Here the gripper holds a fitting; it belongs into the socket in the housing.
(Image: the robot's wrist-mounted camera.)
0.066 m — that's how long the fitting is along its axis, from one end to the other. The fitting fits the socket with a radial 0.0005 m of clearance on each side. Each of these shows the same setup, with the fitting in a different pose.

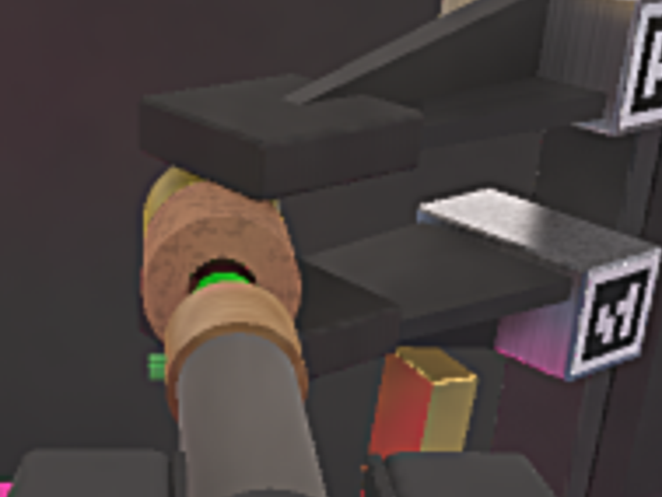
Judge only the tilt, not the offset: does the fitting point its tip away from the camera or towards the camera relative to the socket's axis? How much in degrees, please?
0 deg
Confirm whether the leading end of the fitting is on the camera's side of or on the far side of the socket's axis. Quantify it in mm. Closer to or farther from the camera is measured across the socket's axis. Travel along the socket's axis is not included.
camera's side, 0.2 mm
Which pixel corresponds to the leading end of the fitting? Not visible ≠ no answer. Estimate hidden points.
(222, 297)
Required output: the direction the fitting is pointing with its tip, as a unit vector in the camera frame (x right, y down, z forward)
[-0.01, -0.48, 0.88]

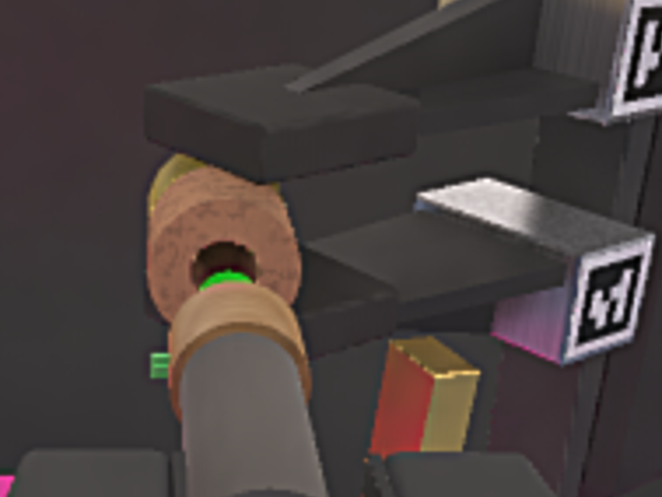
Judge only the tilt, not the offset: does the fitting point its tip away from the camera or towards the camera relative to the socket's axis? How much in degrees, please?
0 deg
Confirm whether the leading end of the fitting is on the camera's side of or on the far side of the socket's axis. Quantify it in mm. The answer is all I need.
0.0 mm
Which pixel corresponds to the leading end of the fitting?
(227, 297)
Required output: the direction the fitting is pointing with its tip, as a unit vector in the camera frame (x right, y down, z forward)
[0.00, -0.48, 0.87]

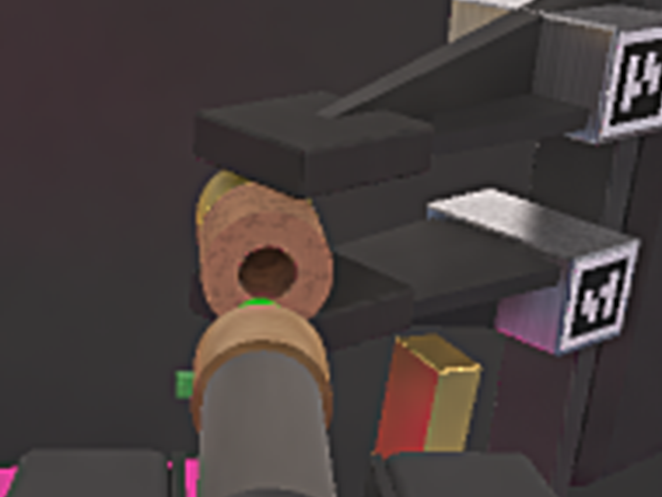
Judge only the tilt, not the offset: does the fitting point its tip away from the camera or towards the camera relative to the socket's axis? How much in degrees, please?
away, 4 deg
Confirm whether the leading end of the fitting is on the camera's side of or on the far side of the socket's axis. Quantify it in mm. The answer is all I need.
camera's side, 6.2 mm
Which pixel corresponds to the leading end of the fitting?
(258, 324)
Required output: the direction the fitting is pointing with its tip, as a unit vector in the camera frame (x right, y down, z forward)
[0.06, -0.43, 0.90]

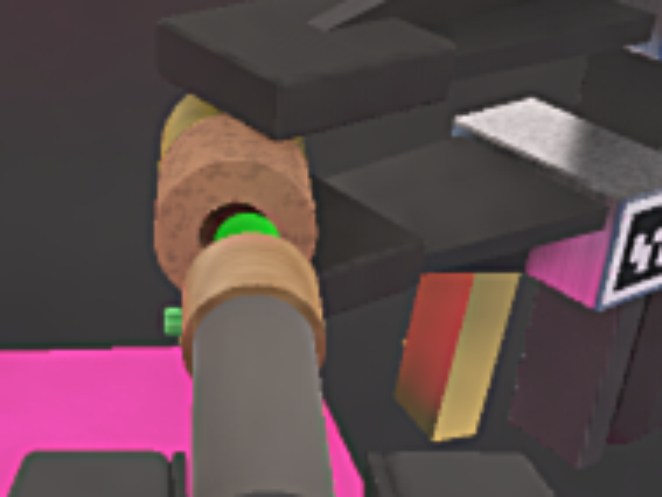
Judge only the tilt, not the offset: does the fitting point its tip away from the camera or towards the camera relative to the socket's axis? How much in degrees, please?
0 deg
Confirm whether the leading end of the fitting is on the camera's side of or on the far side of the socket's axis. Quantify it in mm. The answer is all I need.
camera's side, 0.7 mm
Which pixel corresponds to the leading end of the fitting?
(246, 237)
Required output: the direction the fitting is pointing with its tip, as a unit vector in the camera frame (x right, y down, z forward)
[0.03, -0.59, 0.80]

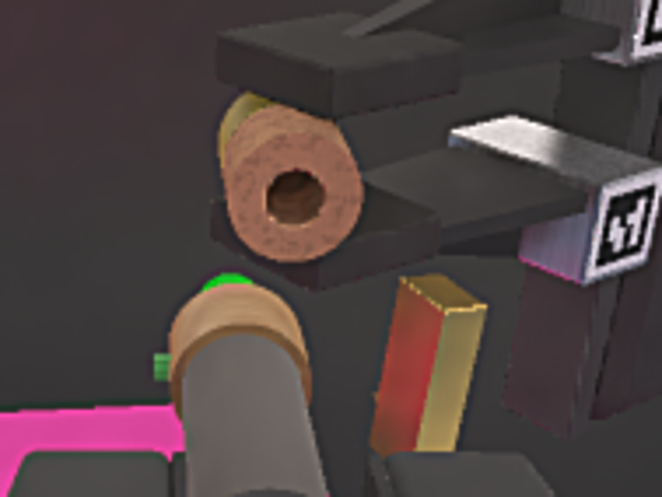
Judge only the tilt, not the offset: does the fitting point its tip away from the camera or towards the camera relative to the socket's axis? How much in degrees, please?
away, 3 deg
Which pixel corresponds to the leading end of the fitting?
(229, 299)
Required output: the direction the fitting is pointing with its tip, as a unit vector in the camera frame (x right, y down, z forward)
[0.00, -0.48, 0.88]
